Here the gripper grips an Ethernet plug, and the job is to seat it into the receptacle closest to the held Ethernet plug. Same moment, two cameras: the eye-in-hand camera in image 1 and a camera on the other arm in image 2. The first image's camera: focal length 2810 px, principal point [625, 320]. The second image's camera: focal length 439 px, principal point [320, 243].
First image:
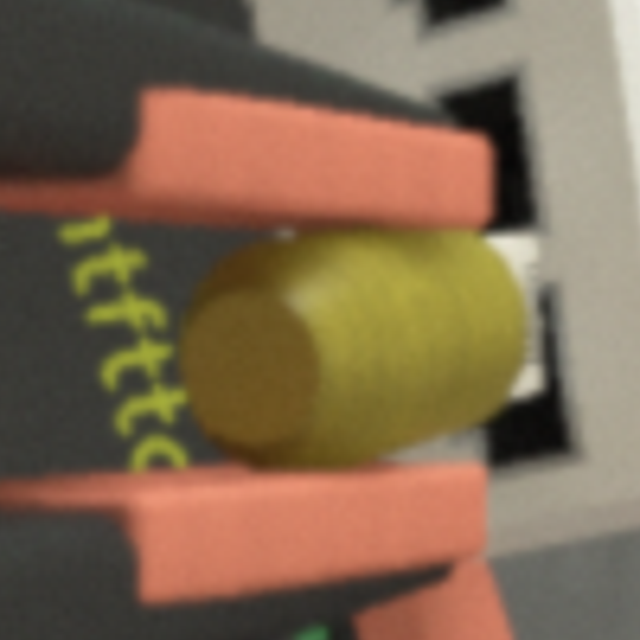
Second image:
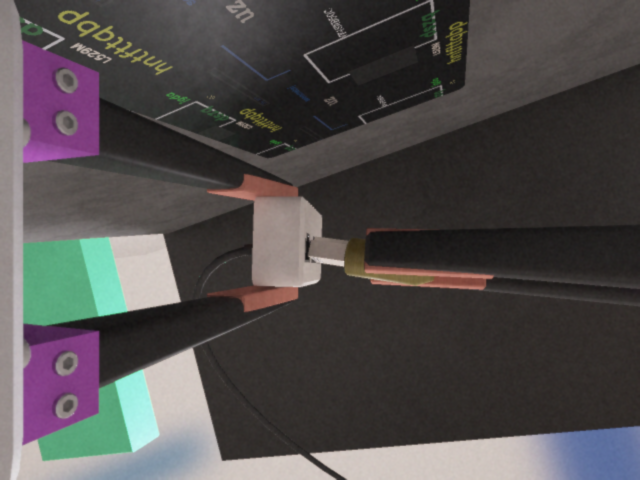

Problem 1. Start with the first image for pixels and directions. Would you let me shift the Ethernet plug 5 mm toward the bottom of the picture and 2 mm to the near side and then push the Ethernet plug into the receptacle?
Not yet. Tilt the Ethernet plug's rear end 8° toward the top of the picture and 11° to the far side, pivoting on its leading end. Turn it 11° counterclockwise, as seen from its rear end. Then make that move, and guide it straight in.
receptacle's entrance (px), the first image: [519, 383]
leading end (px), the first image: [498, 312]
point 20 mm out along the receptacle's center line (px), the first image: [388, 357]
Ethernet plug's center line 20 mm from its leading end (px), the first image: [408, 332]
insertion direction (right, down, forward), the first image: [0.42, 0.11, 0.90]
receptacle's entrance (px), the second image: [307, 250]
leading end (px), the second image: [313, 251]
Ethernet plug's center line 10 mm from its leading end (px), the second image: [337, 254]
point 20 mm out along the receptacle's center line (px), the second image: [359, 251]
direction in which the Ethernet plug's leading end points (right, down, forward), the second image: [-0.93, -0.13, 0.33]
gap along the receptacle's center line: 2 mm
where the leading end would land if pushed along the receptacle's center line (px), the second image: [309, 251]
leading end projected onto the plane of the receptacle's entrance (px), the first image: [508, 315]
